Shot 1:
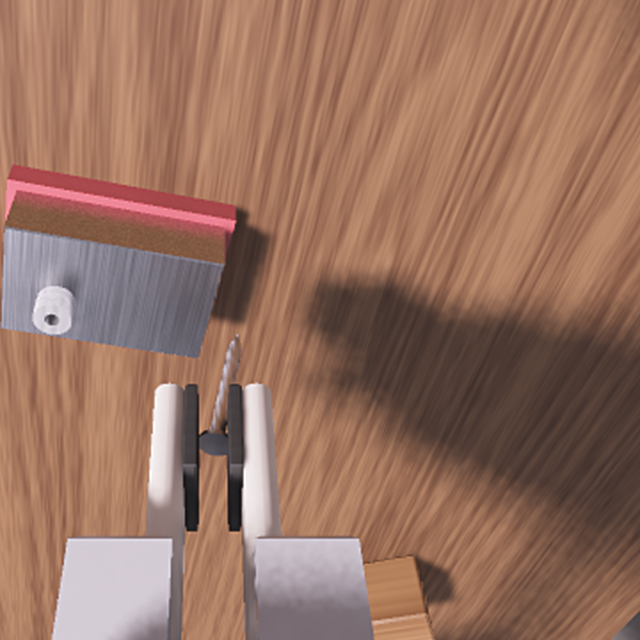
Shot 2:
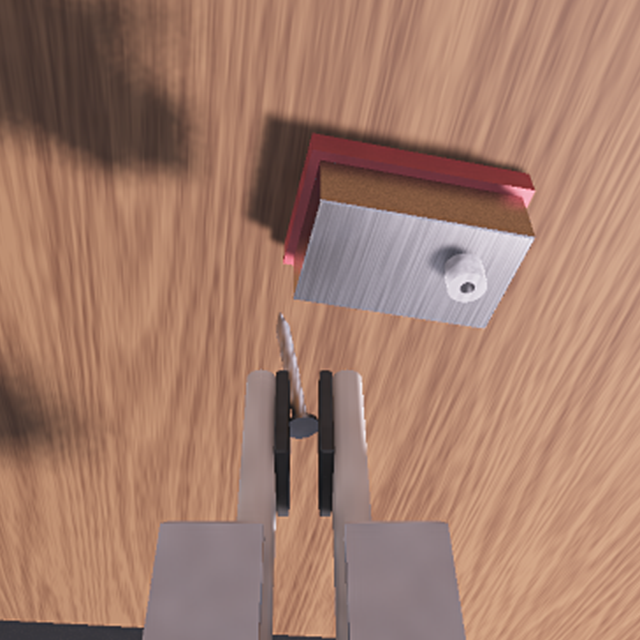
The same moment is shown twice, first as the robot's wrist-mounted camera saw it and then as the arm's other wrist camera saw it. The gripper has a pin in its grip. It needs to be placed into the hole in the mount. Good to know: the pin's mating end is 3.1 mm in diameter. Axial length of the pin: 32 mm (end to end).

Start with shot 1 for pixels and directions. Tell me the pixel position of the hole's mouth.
(52, 319)
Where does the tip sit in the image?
(237, 335)
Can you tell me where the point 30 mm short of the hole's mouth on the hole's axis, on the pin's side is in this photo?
(28, 417)
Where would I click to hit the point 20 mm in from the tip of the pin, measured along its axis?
(224, 400)
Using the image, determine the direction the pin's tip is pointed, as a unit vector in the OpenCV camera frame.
[0.16, -0.66, 0.73]
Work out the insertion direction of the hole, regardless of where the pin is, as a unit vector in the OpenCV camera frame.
[0.00, -0.67, 0.74]
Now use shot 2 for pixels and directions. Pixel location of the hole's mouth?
(467, 288)
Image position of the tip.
(279, 313)
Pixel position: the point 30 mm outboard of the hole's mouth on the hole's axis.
(489, 391)
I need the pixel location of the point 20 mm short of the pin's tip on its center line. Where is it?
(293, 381)
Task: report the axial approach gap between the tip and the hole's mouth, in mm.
7
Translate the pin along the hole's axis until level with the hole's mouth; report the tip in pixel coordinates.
(280, 292)
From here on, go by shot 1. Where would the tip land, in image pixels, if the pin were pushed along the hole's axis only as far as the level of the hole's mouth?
(237, 315)
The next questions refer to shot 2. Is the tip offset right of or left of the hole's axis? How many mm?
42 mm left
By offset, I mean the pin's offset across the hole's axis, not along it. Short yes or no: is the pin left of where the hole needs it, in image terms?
Yes
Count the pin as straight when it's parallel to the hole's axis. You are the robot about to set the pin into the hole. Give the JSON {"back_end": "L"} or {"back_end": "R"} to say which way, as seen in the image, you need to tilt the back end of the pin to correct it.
{"back_end": "L"}
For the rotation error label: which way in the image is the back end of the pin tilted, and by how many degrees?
Right, 9°
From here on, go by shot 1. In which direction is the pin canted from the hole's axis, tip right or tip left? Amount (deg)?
9° right
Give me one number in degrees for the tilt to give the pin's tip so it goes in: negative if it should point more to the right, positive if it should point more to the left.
+9°
